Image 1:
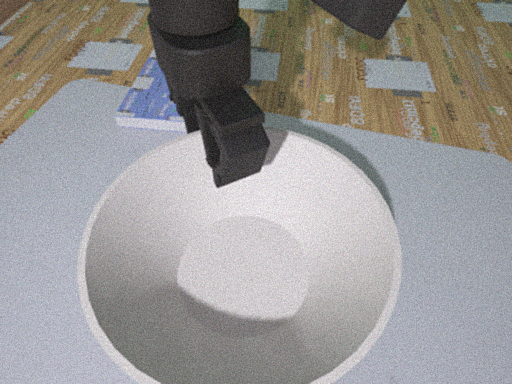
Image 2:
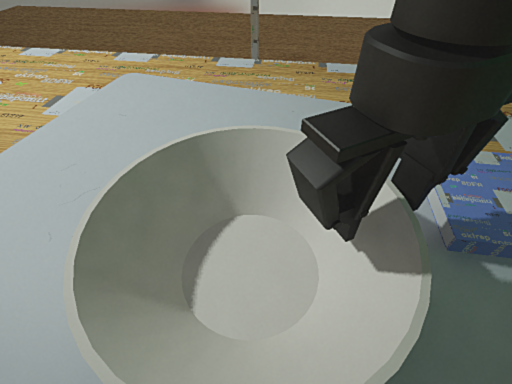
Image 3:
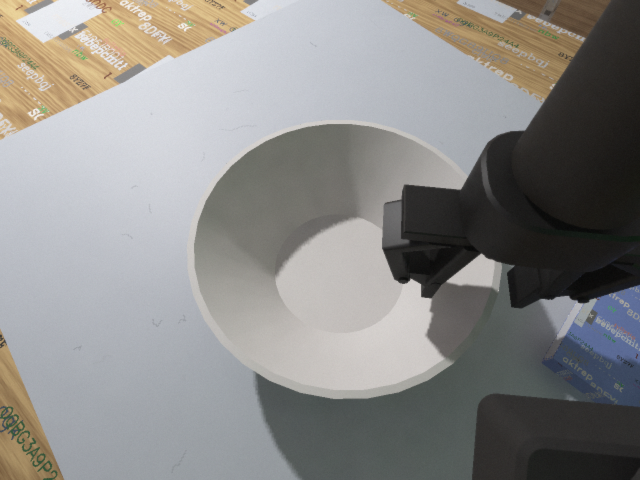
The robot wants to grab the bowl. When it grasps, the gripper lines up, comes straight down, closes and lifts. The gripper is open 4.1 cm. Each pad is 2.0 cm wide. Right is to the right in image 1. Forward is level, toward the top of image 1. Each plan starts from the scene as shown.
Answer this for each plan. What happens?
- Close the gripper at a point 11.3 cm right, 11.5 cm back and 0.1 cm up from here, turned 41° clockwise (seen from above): The fingers miss it, and close on air.
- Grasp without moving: It swings in the fingers, since they grip too far from its center of mass.
